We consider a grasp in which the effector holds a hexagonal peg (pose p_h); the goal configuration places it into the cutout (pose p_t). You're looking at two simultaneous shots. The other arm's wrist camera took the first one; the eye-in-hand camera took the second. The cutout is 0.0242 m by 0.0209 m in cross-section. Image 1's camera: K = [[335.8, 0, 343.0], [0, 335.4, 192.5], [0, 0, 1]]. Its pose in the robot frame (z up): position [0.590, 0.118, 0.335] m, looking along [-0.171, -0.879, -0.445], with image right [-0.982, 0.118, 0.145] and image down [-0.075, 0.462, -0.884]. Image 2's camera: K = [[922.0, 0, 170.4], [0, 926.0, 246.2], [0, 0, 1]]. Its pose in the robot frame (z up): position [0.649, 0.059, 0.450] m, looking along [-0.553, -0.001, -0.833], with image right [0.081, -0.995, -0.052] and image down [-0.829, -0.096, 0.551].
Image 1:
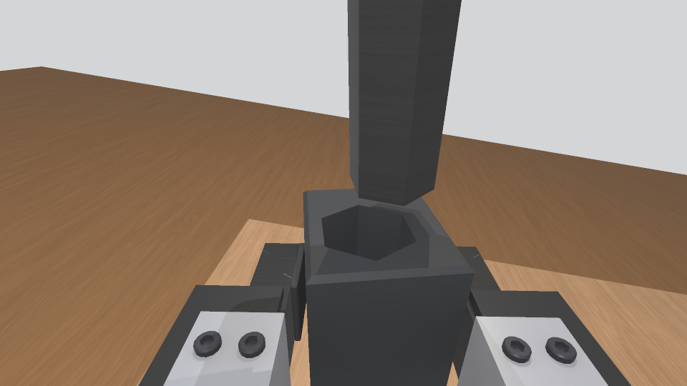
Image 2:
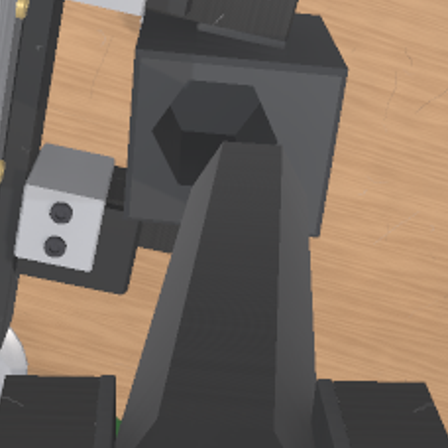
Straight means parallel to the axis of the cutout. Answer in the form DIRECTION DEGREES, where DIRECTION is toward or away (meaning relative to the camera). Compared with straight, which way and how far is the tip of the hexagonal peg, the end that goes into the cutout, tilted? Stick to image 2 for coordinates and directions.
away 4
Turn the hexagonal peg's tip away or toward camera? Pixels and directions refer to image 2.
toward
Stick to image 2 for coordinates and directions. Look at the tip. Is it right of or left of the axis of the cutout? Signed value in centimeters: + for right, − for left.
0.56
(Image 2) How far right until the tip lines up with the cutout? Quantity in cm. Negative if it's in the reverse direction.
-0.56
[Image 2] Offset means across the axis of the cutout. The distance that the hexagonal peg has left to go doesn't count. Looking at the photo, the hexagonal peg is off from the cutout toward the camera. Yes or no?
No
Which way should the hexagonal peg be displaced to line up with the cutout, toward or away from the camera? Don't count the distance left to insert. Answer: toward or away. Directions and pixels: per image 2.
toward
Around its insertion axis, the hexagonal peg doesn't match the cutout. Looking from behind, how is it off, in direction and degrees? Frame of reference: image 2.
Counter-clockwise by 3°
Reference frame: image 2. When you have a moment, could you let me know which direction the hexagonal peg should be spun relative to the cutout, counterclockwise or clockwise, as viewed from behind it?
Clockwise
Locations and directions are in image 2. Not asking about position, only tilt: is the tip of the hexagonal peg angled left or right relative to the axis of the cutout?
Right
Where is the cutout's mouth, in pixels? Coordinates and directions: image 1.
(366, 229)
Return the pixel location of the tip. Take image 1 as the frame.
(390, 182)
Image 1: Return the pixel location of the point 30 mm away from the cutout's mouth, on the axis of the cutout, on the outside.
(373, 102)
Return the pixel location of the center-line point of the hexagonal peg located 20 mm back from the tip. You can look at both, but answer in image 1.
(395, 103)
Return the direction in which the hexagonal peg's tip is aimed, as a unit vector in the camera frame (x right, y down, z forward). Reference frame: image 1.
[0.02, 0.84, 0.54]
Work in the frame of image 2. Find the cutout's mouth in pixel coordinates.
(214, 136)
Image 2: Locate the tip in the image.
(249, 191)
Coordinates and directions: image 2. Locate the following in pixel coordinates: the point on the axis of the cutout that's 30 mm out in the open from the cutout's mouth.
(216, 198)
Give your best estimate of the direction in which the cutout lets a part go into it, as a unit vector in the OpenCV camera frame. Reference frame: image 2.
[0.03, -0.44, 0.90]
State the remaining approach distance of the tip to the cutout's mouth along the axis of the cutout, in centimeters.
0.89 cm
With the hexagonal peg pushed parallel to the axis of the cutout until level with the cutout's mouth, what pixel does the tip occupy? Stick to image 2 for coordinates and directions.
(247, 173)
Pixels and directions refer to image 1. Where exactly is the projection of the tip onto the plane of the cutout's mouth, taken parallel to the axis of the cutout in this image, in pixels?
(387, 212)
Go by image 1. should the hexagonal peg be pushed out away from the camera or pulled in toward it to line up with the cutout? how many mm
pulled in toward the camera, 8.5 mm
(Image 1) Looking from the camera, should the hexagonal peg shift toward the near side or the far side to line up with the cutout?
Near side
